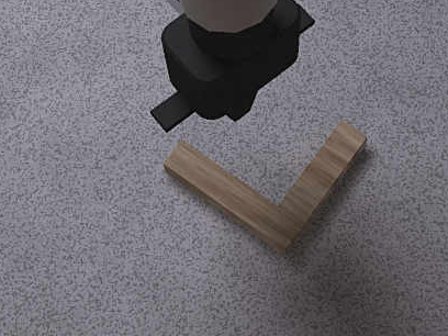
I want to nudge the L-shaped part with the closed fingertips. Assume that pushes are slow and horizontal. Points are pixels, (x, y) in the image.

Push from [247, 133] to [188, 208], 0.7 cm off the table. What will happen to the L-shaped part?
It slides, and turns counterclockwise by about 35° (seen from above).
